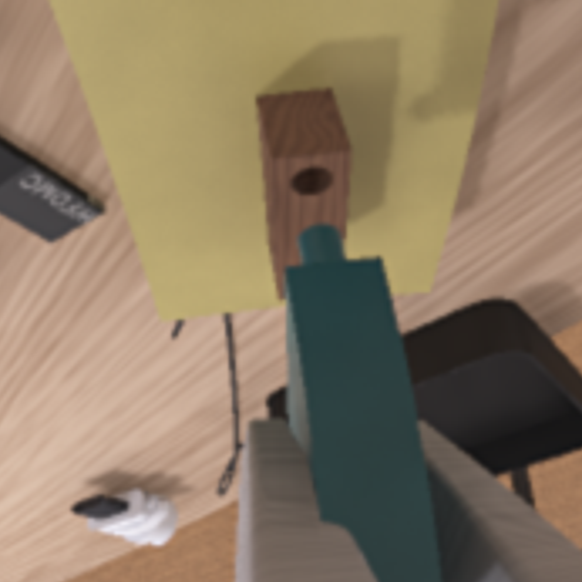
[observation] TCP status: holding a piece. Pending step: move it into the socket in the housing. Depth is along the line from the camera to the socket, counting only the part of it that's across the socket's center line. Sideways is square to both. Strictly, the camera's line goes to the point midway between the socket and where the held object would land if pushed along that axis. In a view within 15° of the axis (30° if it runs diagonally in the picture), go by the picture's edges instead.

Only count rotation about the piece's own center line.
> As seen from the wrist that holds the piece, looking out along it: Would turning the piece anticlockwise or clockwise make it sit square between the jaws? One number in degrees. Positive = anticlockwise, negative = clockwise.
-17

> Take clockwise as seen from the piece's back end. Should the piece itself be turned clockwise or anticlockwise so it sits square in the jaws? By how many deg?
17° clockwise
